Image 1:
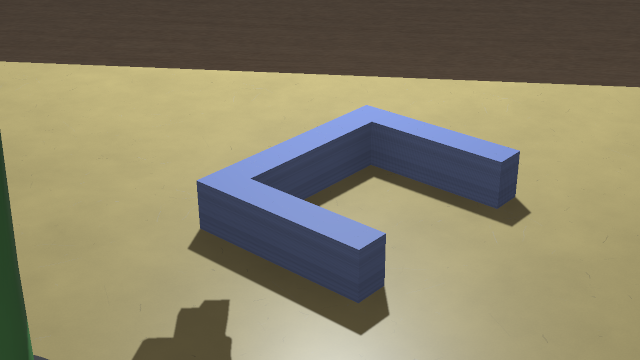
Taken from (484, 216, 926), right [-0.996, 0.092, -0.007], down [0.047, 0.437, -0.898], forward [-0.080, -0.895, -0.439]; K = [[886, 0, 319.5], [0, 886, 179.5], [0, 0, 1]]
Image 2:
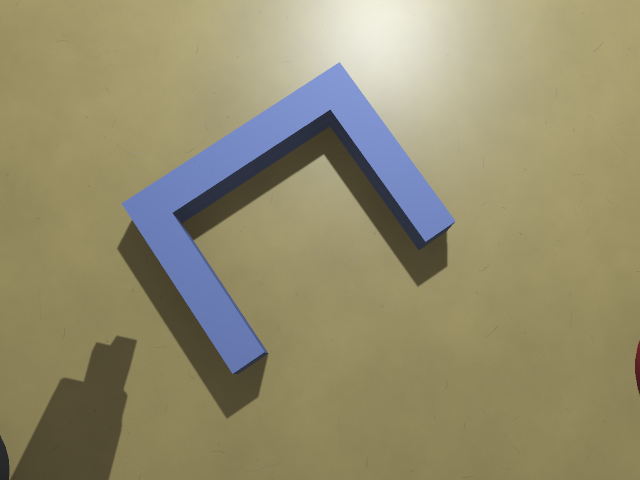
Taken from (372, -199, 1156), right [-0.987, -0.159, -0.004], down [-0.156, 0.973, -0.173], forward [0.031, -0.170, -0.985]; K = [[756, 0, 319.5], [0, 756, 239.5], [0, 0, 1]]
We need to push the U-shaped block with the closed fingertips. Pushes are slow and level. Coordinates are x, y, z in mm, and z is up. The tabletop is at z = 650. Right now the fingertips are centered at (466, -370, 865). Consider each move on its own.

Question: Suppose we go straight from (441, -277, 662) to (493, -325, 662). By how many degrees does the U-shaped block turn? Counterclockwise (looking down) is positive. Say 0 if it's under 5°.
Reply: -17

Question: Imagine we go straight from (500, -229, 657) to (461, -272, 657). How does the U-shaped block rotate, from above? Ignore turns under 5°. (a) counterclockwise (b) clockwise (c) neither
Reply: c

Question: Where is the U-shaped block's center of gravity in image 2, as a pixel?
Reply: (274, 197)
